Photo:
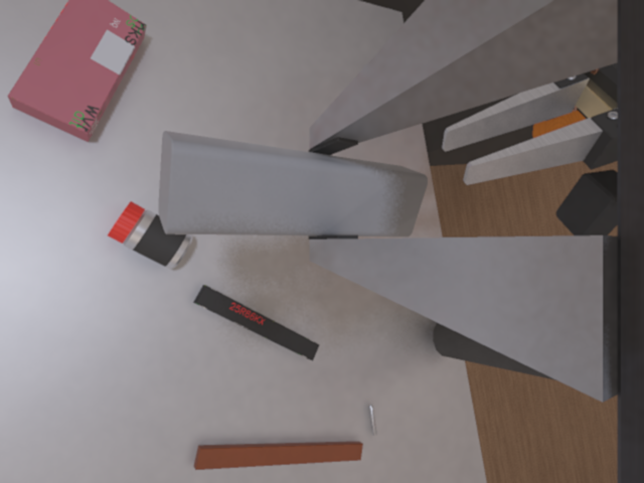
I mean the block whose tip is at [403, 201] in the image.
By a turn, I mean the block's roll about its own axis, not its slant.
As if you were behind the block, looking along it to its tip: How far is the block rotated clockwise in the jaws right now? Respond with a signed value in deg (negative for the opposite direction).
24
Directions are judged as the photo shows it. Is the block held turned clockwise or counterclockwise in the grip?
Clockwise
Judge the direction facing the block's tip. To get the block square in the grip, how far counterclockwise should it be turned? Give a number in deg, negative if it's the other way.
-24
